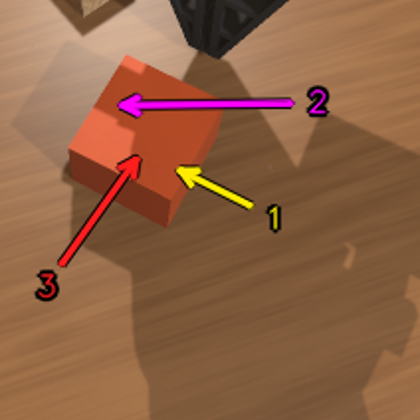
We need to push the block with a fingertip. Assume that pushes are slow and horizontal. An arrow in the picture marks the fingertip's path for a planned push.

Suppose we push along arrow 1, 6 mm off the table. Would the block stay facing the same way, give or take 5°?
Yes
